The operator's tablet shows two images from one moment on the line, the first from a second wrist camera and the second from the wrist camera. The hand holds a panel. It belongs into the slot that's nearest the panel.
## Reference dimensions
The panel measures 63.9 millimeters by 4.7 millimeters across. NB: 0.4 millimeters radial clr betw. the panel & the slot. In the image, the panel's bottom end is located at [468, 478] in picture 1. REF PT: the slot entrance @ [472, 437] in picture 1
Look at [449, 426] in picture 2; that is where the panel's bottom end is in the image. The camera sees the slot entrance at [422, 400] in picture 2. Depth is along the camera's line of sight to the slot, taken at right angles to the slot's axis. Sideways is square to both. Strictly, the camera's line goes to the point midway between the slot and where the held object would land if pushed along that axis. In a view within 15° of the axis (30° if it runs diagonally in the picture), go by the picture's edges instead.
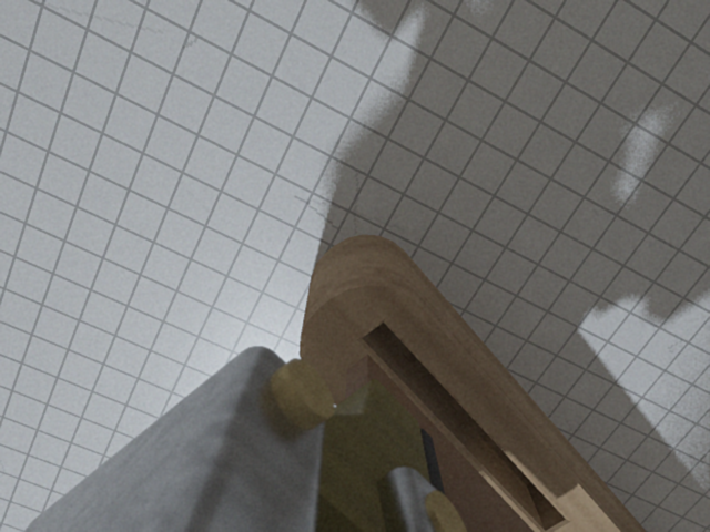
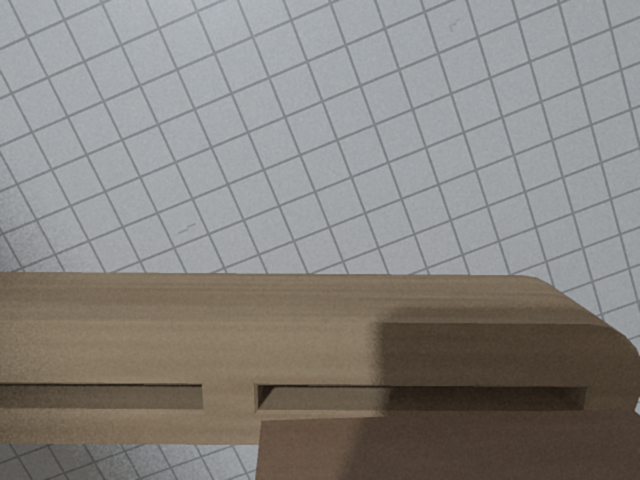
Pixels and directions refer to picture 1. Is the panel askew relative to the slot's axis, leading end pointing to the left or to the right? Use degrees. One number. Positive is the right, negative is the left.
1
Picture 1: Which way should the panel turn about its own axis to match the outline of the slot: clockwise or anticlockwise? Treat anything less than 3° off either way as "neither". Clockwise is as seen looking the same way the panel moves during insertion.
neither
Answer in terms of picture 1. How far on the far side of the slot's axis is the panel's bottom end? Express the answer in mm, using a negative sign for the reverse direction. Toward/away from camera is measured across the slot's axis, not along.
-1.1
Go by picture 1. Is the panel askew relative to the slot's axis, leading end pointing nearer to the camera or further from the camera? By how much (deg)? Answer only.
3° further
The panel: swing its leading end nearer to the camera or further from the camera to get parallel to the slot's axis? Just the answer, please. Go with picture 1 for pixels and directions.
Nearer
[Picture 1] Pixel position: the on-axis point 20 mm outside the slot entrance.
[497, 513]
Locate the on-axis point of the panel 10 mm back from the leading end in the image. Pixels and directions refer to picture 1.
[479, 520]
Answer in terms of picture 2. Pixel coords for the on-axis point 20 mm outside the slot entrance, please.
[448, 470]
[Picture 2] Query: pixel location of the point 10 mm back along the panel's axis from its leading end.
[470, 466]
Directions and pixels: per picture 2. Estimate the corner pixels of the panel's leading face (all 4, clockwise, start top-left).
[261, 419], [631, 407], [627, 431], [262, 444]
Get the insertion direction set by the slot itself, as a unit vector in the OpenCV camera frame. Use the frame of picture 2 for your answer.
[0.00, -0.23, 0.97]
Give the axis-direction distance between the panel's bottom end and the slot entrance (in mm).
11.8
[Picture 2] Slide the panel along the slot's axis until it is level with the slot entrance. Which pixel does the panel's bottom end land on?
[433, 389]
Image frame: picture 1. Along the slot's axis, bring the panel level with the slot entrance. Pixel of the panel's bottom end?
[457, 437]
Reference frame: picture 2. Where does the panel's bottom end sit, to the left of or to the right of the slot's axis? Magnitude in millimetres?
2.8 mm right
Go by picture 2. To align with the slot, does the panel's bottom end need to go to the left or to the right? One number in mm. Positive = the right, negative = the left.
-2.8
